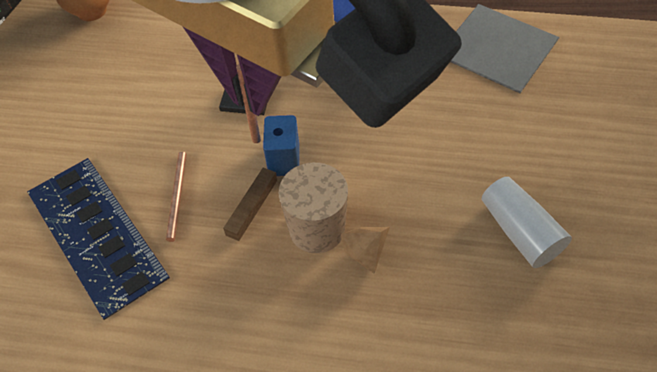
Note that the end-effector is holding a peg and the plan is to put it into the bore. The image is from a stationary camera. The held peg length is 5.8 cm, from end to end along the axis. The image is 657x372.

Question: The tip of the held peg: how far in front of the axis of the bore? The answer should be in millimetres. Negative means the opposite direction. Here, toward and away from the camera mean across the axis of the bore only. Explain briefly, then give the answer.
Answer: Tip at (256, 139), bore at (278, 131)
Gap along the axis ≈ 0.2 mm
Pushed straight in, it lands at (256, 140)
Its miss has a component of 4.4 px toward the viewer
Scale that way ≈ 1.4 px/mm
Offset = 4.4 / 1.4 = 3.1 mm
So: +3.1
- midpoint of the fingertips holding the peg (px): (248, 106)
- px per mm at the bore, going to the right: 1.8
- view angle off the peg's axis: 39°
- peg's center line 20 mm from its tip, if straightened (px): (251, 117)
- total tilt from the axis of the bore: 0°
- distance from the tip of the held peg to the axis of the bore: 13.0 mm
